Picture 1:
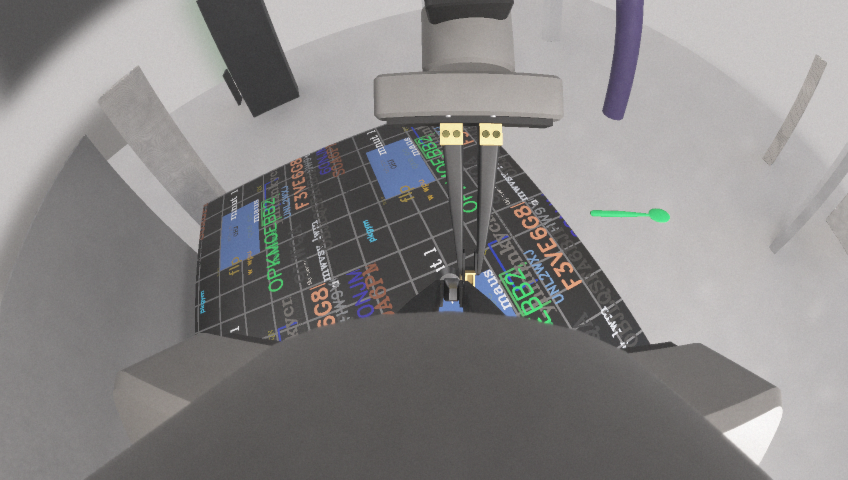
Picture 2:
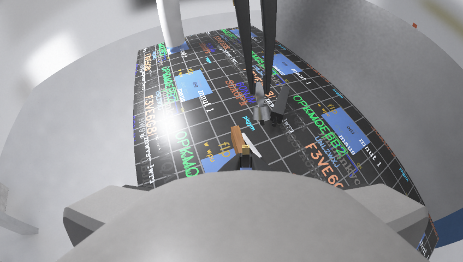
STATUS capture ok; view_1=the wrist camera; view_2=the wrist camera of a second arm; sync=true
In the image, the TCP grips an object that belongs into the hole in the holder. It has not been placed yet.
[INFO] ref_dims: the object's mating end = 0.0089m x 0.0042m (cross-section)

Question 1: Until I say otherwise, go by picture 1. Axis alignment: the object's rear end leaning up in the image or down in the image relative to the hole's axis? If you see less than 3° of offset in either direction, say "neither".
Up
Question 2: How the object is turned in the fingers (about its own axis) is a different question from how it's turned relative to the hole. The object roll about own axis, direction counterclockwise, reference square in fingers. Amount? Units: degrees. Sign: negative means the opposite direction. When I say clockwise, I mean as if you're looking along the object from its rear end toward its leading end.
0
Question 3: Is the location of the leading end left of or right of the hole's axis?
Left
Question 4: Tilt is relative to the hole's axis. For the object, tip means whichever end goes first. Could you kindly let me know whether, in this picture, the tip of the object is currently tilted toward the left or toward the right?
The tip is tilted toward the left.
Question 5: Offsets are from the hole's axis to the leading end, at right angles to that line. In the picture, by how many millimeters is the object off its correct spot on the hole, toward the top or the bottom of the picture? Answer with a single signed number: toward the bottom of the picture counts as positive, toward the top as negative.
-8.1 mm
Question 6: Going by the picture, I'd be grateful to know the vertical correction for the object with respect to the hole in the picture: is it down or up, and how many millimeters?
Down, 8.1 mm
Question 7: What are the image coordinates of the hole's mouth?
(470, 280)
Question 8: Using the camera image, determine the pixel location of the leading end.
(447, 279)
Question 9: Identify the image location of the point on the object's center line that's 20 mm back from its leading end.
(449, 285)
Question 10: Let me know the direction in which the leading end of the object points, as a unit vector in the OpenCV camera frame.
[0.00, -0.08, 1.00]
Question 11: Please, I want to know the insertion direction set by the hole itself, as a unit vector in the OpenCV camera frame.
[0.09, -0.15, 0.99]
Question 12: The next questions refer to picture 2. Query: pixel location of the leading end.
(262, 124)
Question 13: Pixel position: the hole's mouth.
(245, 146)
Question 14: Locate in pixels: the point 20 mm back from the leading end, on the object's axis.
(260, 106)
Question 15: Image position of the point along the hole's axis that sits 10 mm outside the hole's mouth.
(245, 137)
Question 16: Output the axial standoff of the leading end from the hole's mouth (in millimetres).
26.0
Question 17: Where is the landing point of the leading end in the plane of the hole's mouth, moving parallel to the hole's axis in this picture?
(262, 148)
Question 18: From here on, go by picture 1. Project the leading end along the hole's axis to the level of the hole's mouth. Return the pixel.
(448, 270)
